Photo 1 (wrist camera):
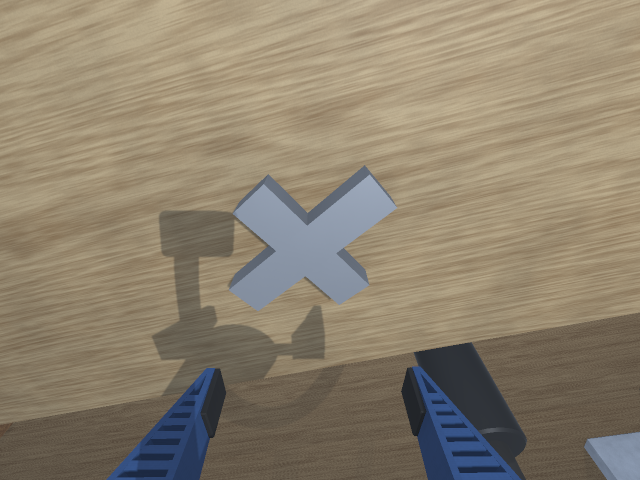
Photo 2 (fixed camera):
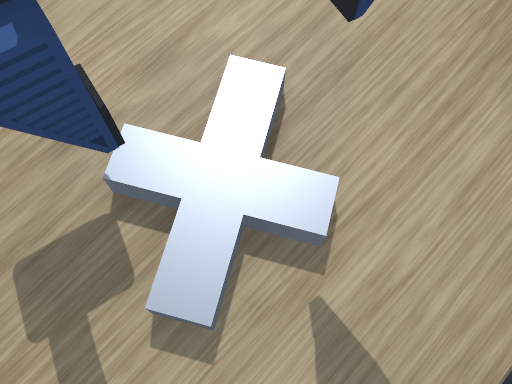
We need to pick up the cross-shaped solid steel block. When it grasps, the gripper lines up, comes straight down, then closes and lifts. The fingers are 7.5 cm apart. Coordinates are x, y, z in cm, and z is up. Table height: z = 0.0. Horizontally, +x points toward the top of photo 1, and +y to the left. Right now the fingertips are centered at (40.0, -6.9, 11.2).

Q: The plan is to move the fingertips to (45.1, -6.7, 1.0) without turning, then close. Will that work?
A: No

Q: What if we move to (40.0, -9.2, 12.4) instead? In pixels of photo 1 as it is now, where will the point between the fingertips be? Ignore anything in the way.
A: (373, 407)

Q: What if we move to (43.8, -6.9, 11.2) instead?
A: (313, 313)

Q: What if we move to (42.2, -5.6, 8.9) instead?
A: (284, 301)

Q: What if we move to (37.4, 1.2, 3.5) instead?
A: (196, 301)
